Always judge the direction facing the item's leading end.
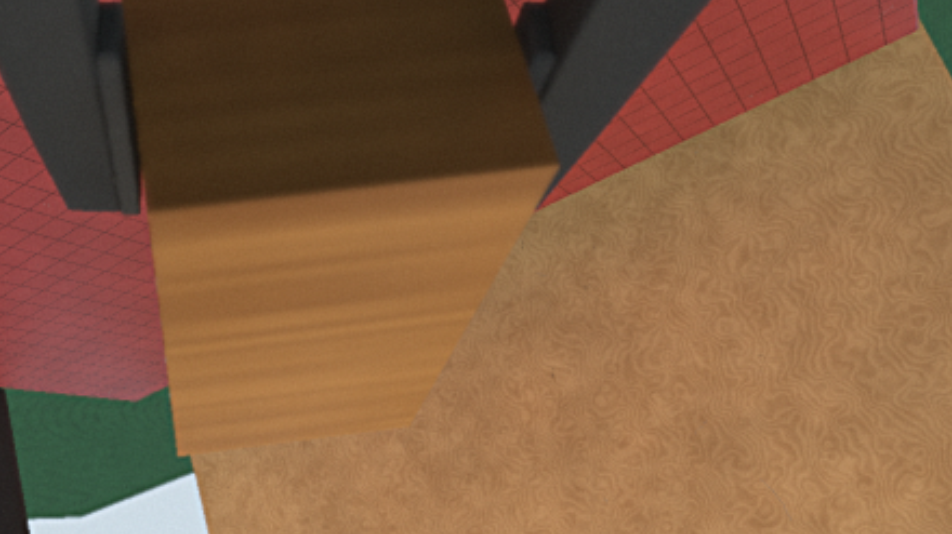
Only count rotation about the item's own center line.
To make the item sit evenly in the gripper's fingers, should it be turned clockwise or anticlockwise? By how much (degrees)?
8° anticlockwise
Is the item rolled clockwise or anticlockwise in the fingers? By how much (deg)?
8° clockwise
